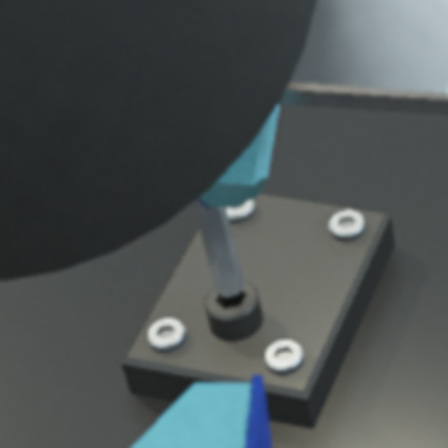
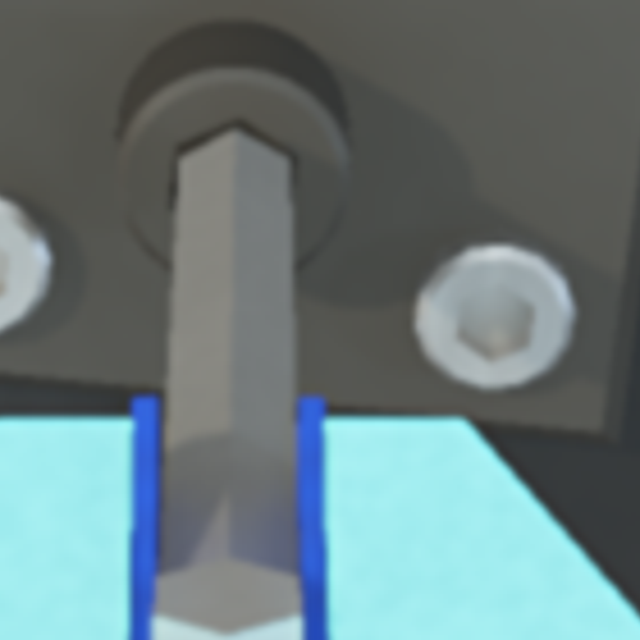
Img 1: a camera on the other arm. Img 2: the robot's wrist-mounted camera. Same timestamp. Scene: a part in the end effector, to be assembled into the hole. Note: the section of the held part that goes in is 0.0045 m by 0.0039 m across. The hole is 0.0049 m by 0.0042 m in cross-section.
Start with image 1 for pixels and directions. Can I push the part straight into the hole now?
Not yet. Twist the part 6° clockwise, as seen from its back end. Then push it straight in.
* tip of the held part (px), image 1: (230, 288)
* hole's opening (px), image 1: (230, 297)
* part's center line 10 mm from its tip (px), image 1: (218, 242)
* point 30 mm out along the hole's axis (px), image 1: (196, 152)
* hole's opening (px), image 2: (233, 183)
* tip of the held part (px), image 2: (234, 186)
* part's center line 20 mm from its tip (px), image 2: (231, 433)
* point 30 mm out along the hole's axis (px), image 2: (235, 575)
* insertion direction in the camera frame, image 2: [0.00, -0.27, 0.96]
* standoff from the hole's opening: 1.6 mm
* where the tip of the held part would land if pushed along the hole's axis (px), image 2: (234, 169)
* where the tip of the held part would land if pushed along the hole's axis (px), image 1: (232, 295)
